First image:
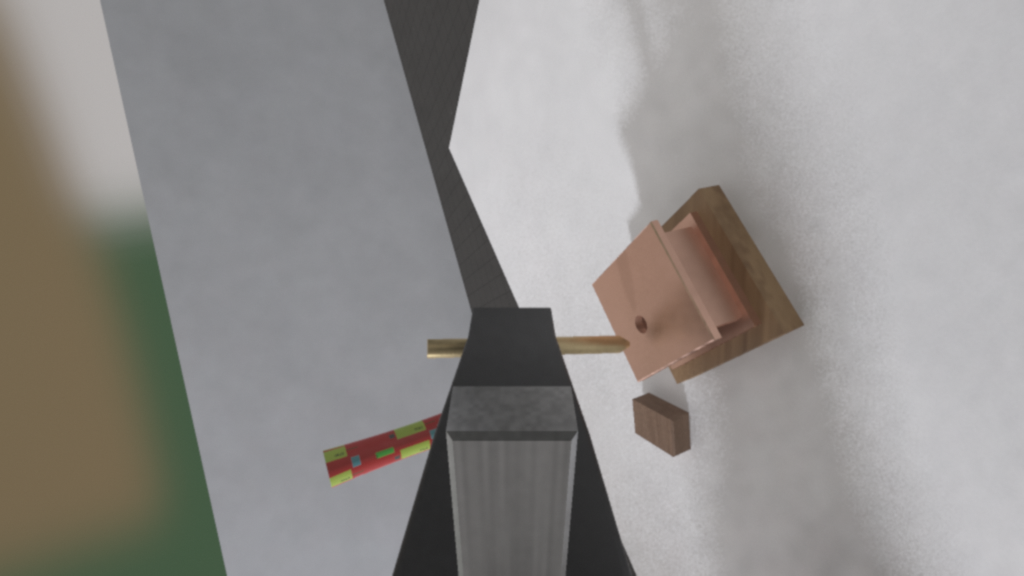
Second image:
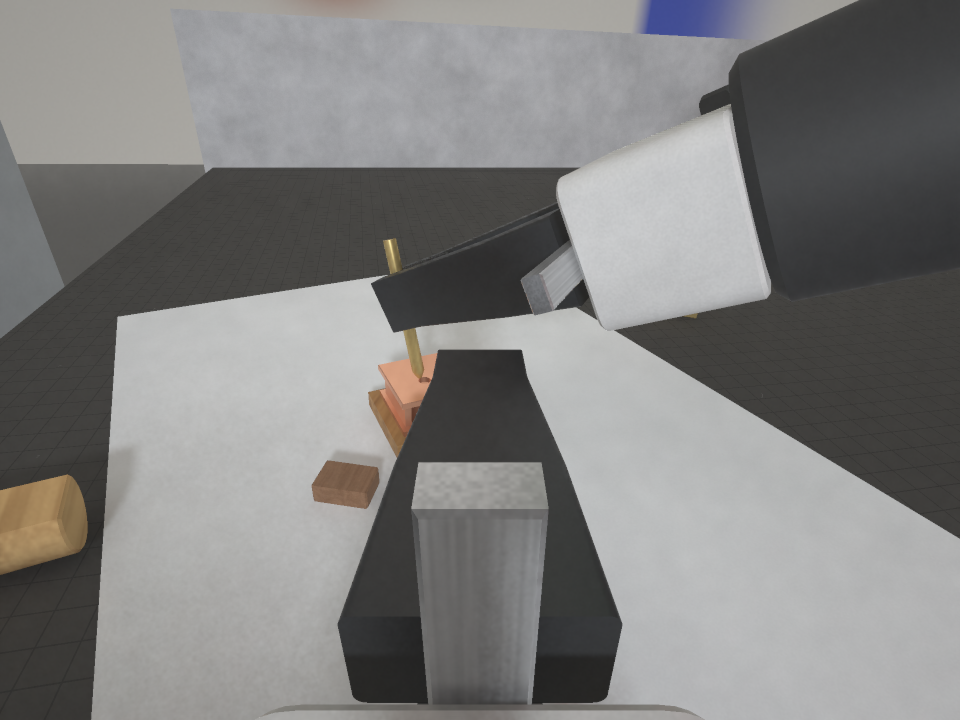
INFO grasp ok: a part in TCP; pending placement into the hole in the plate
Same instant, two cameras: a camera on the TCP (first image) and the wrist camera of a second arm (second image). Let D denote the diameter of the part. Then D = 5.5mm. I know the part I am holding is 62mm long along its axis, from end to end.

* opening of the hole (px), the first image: (641, 324)
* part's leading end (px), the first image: (628, 344)
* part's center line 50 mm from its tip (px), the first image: (468, 347)
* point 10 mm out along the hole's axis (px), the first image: (614, 332)
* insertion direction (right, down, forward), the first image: [0.89, -0.22, 0.39]
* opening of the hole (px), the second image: (424, 380)
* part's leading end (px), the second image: (419, 377)
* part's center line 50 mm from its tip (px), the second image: (395, 267)
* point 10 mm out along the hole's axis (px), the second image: (424, 361)
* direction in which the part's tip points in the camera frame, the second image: [0.17, 0.94, 0.29]
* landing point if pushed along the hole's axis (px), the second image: (420, 386)
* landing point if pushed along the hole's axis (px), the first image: (640, 340)
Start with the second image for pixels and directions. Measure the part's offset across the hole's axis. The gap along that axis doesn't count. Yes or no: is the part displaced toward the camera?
Yes
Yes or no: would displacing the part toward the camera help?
No
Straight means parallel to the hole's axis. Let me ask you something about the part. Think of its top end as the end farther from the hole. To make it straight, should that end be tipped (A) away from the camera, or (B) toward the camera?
B
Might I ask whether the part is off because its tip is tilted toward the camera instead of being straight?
Yes
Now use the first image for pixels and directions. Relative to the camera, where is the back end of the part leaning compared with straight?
Away from the camera
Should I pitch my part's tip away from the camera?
Yes.
